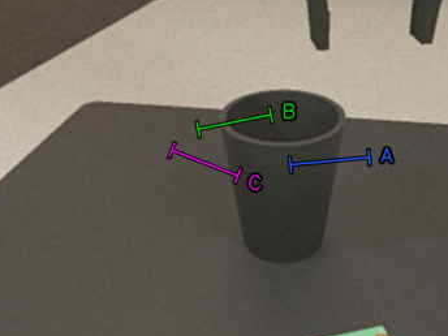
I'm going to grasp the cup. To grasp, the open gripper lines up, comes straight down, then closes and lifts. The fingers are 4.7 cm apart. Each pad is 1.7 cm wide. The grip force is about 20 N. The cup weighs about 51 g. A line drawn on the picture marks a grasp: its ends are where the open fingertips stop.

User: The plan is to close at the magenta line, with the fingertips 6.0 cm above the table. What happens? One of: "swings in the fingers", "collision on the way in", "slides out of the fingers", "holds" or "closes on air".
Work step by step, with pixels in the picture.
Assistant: Open fingertips: (172, 150) and (237, 175)
Way in: a finger hits the cup at (237, 138).
Answer: collision on the way in
